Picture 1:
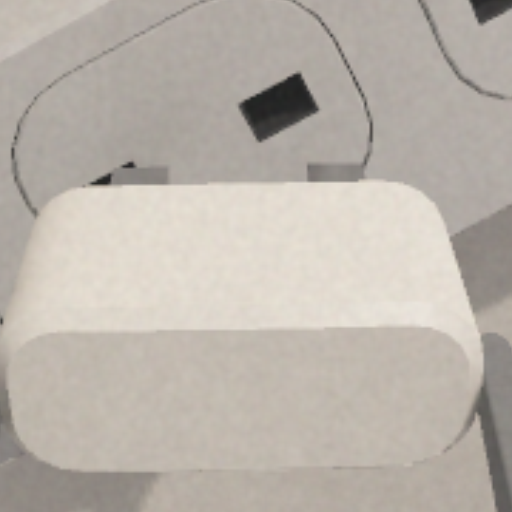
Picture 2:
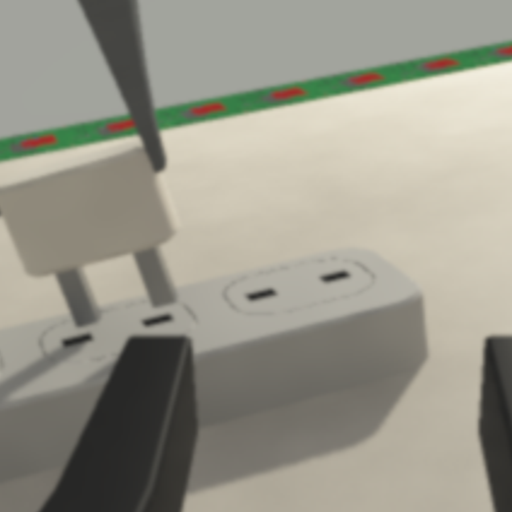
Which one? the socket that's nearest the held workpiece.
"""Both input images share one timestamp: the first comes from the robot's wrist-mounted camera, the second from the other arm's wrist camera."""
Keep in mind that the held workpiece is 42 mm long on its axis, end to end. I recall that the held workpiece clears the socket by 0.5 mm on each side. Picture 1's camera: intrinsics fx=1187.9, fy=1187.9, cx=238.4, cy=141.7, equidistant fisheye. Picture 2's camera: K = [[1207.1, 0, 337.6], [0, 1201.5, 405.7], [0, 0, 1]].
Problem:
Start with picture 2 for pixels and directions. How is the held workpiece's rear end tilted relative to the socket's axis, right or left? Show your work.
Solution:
Leading end at (127, 313)
30 mm back along its center line: (86, 207)
If it were straight, that would be at (104, 205)
The difference has a component of 18.1 px left
At about 3.98 px/mm, that's 18.1 / 3.98 = 4.5 mm
Its rear end leans asin(4.5 / 30) = 9° that way, so its leading end points right
=> left
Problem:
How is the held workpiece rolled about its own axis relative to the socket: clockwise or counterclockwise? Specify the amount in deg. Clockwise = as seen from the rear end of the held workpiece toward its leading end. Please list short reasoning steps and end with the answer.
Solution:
Across its leading end, its midline runs from (78, 325) to (177, 300)
Matched to the socket, that would run from (77, 333) to (177, 294)
So it's rolled about 26° clockwise
=> clockwise, 26°
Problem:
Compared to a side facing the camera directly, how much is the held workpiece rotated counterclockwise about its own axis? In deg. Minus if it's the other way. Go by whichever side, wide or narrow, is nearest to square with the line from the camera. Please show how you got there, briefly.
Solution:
Across its leading end, its midline runs from (78, 325) to (177, 300)
Square to the camera, that would run from (76, 332) to (178, 295)
So it's rolled about 21° clockwise
=> -21
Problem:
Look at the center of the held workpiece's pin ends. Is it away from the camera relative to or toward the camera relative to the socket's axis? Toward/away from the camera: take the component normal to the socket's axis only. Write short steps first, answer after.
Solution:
Picture 2: leading end at (127, 313), socket at (117, 330)
Picture 1: leading end at (238, 179), socket at (195, 151)
Let g be the gap along the axis, d the offset away from picture 2's camera, and s the offset to the right in picture 2
s ≈ 3.5 mm
In picture 2 it looks 3.8 mm out along the axis: 0.93 g + 0.37 d = 3.8
In picture 1 it looks 4.5 mm out along the axis: 0.48 g - 0.87 d - 0.07 s = 4.5
Solving: g = 5.1 mm, d = -2.6 mm
=> toward
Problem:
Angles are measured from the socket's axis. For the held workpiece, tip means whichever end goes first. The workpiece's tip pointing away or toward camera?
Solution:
toward
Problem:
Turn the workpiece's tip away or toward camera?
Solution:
away
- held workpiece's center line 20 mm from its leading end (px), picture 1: (238, 269)
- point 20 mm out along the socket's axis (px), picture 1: (223, 241)
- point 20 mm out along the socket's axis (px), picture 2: (102, 260)
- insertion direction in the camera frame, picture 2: [0.12, 0.88, 0.45]
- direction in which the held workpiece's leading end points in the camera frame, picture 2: [0.28, 0.88, 0.38]
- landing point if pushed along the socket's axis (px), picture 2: (131, 330)
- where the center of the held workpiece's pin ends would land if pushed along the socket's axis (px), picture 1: (230, 158)
